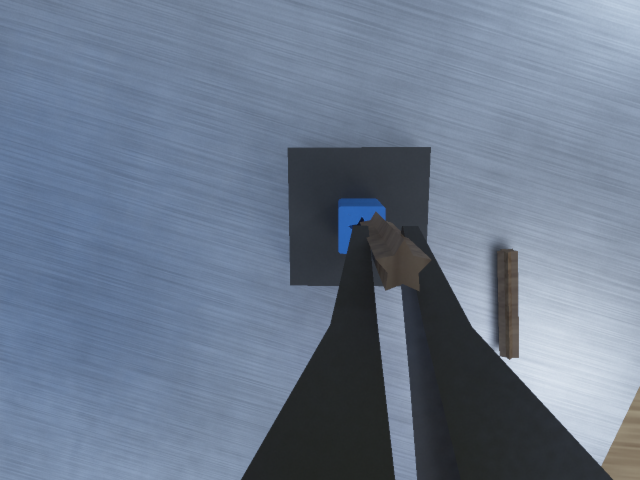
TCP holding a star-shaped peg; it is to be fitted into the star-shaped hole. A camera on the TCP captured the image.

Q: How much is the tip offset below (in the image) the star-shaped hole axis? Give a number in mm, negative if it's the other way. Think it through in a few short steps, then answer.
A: Tip at (375, 227), star-shaped hole at (361, 230)
Gap along the axis ≈ 32.0 mm
Pushed straight in, it lands at (368, 214)
Its miss has a component of 15.7 px up in the image
Scale that way ≈ 2.51 px/mm
Offset = 15.7 / 2.51 = 6.3 mm
Answer: -6.3
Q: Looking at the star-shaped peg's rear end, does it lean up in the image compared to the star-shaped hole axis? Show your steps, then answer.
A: Tip at (375, 227)
50 mm back along its center line: (395, 257)
If it were straight, that would be at (396, 265)
The difference has a component of 8.3 px up in the image
At about 4.75 px/mm, that's 8.3 / 4.75 = 1.7 mm
Its rear end leans asin(1.7 / 50) = 2° that way, so its tip points down in the image
Answer: yes
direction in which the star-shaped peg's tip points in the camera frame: [0.04, -0.15, 0.99]
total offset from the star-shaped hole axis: 6.8 mm
